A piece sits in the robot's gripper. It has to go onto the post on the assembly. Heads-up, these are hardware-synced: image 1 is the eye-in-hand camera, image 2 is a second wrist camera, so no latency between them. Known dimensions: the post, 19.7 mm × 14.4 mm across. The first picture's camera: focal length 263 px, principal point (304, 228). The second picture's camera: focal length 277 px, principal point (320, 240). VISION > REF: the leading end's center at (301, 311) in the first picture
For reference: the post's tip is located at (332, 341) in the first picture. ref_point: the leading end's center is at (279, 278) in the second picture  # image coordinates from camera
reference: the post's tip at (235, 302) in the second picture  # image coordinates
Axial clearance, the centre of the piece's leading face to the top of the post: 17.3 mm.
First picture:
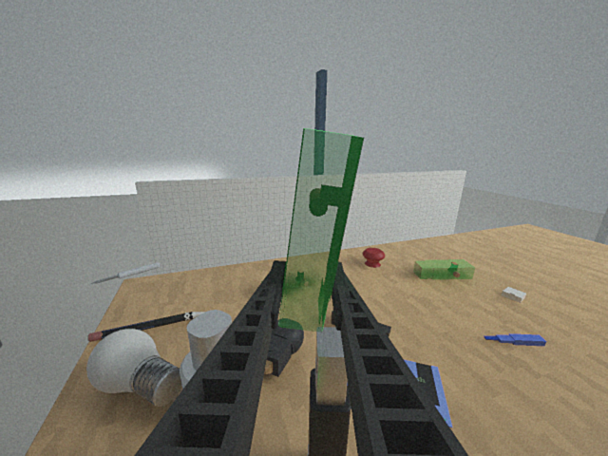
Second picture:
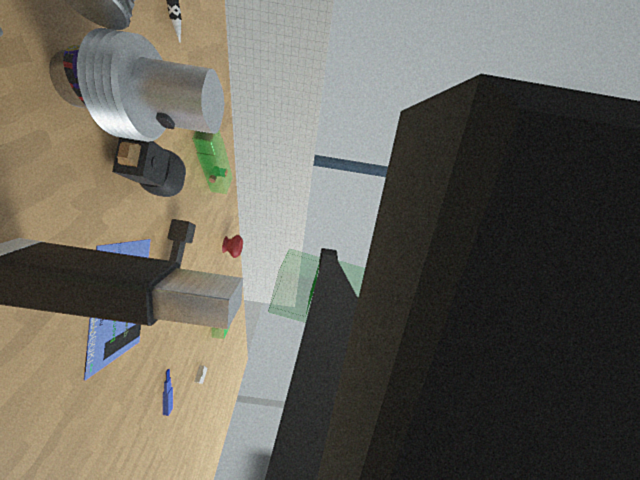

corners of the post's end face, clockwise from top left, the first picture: (316, 326), (344, 327), (349, 357), (317, 356)
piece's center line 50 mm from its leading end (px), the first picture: (318, 207)
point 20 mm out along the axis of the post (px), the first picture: (334, 305)
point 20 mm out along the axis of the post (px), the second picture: (282, 308)
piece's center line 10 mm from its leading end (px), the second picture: (302, 284)
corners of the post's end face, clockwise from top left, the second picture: (243, 276), (241, 304), (227, 330), (229, 299)
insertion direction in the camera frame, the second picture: [-0.99, -0.15, -0.03]
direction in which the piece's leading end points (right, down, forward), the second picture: [-0.96, -0.28, -0.03]
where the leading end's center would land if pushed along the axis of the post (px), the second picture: (237, 271)
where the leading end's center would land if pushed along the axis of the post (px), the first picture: (301, 341)
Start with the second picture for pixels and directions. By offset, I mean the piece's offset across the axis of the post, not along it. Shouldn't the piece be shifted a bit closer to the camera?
No
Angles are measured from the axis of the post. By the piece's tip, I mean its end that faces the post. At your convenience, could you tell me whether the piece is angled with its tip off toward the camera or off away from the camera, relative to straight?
Toward
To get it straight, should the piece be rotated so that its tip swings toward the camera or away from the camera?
Away from the camera
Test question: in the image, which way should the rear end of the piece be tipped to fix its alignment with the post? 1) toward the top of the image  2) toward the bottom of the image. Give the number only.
1
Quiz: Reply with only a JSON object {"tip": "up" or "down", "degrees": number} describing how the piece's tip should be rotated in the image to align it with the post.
{"tip": "down", "degrees": 7}
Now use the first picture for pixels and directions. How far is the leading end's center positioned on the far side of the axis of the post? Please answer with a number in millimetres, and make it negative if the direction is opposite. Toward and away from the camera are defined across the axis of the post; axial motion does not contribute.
-1.8
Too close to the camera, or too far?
Too close.
